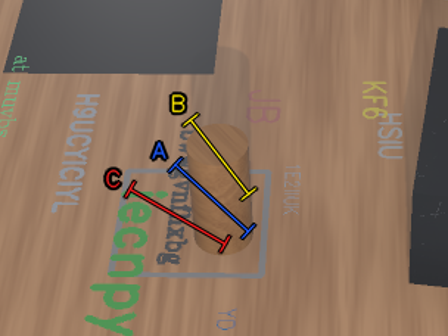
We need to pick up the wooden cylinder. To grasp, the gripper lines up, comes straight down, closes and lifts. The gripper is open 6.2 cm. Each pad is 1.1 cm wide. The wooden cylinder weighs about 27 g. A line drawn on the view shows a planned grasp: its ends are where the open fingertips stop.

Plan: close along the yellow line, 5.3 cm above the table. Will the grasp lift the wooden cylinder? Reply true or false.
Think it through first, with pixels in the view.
Open fingertips: [190, 119] and [248, 194]
Way in: clear.
The fingers overlap it by 0.9 cm from their tips.
Width at the pads: 2.9 cm
Once gripped, the pads press on it head-on.
Weight: about 27 g
Center of mass: [220, 190], 0.1 cm horizontally from the middle of where it's gripped
The pads can hold that.
Answer: true
